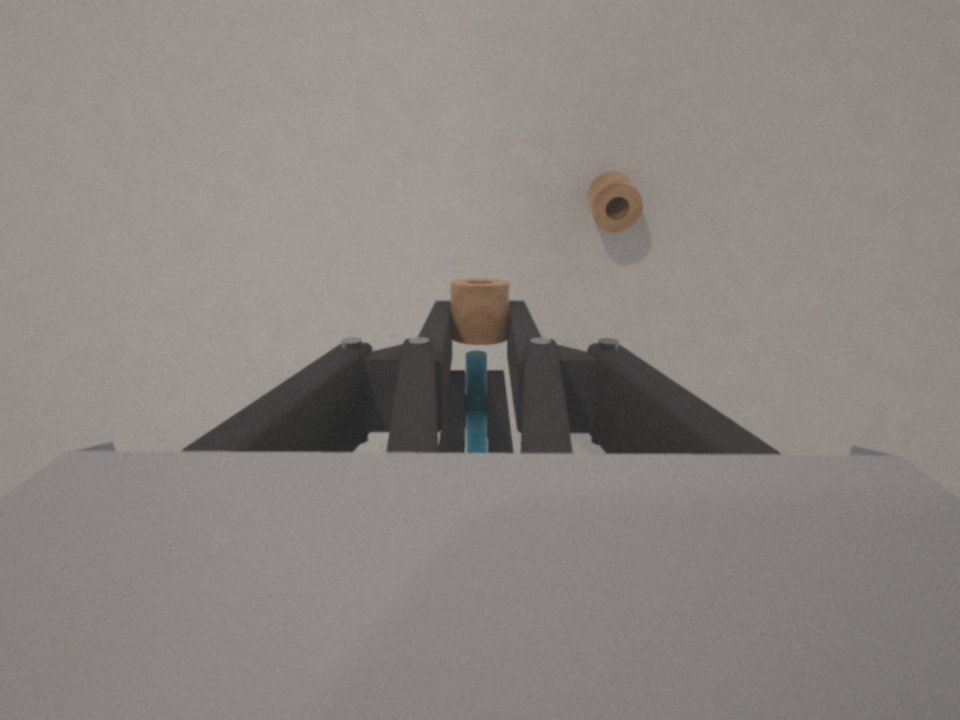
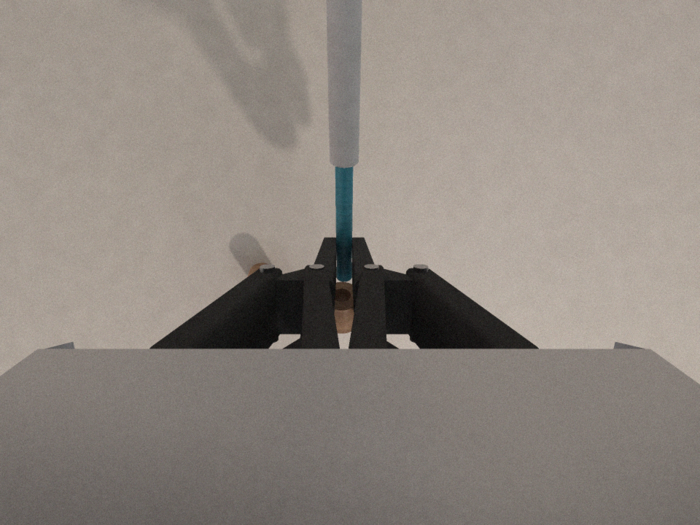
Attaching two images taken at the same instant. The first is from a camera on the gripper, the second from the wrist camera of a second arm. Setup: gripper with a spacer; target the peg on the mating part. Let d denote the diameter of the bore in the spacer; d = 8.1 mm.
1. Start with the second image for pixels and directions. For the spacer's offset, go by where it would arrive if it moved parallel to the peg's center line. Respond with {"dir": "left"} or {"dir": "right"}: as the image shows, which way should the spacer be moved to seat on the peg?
{"dir": "right"}
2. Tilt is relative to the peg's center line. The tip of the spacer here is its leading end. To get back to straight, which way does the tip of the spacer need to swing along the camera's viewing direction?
Away from the camera
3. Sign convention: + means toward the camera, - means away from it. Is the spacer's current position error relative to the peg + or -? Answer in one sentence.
The error is +.
